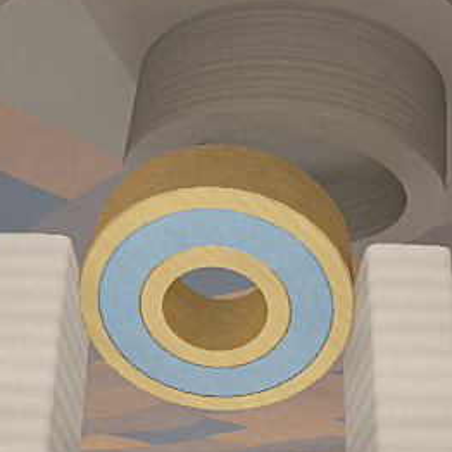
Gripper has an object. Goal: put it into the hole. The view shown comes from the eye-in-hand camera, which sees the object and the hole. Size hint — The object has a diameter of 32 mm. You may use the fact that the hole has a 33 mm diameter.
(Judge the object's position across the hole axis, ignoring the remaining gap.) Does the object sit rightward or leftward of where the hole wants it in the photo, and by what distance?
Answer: Leftward, 6.9 mm
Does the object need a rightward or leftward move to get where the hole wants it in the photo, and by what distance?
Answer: Rightward, 6.9 mm
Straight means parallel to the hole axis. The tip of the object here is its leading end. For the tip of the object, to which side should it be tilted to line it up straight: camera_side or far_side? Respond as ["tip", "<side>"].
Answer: ["tip", "camera_side"]
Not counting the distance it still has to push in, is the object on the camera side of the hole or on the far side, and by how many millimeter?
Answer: On the camera side, 4.6 mm.
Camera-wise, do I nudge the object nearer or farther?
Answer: farther
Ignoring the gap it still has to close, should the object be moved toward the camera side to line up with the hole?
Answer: No
